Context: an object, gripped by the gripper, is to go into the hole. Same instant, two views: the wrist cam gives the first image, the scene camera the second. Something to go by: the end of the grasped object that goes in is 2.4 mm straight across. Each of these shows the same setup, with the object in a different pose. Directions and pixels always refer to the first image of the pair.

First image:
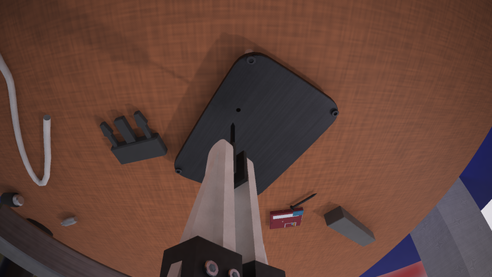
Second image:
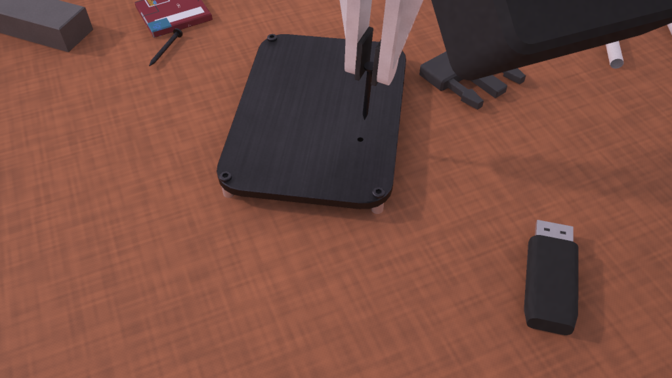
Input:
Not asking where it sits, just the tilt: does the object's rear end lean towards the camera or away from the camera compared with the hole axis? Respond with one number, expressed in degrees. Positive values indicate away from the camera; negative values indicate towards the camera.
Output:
-2.2
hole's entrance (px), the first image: (238, 110)
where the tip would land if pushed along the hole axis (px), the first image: (232, 115)

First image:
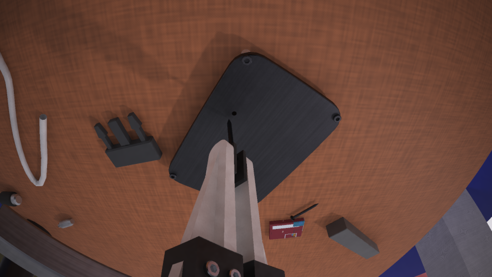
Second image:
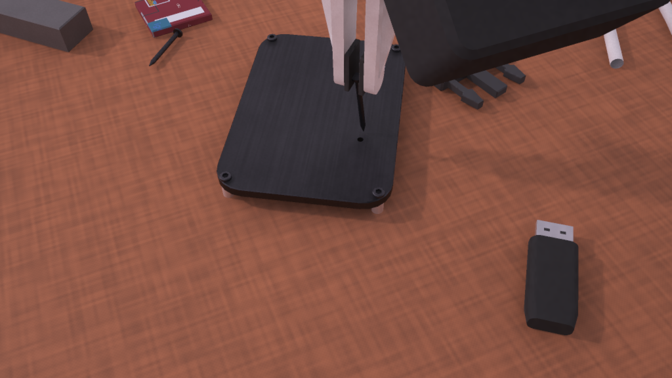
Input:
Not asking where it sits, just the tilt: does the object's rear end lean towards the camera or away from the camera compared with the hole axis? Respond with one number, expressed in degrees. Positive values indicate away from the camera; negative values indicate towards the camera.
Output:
5.1
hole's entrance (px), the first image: (234, 113)
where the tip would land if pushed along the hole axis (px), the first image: (228, 118)

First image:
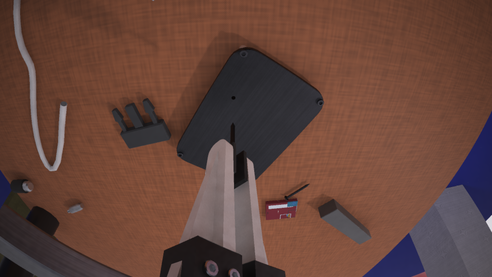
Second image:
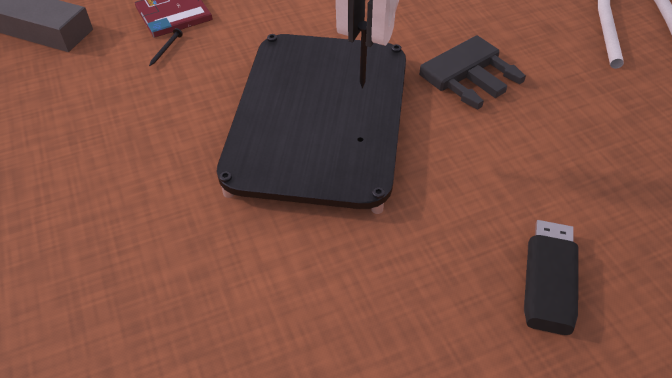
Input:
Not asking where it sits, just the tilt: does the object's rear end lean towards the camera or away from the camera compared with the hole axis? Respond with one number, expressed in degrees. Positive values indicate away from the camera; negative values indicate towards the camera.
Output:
0.0
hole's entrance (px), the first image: (233, 97)
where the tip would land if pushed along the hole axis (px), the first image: (233, 97)

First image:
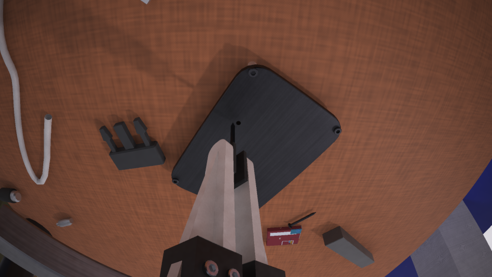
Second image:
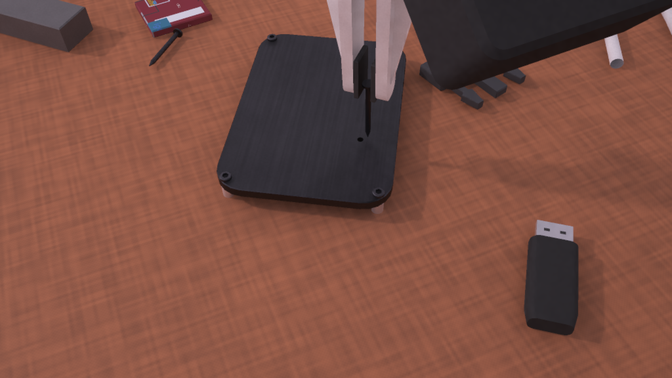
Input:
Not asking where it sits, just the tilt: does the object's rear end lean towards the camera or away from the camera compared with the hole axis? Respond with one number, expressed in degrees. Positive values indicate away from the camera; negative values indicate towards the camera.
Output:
1.3
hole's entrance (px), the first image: (238, 123)
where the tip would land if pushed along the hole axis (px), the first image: (233, 121)
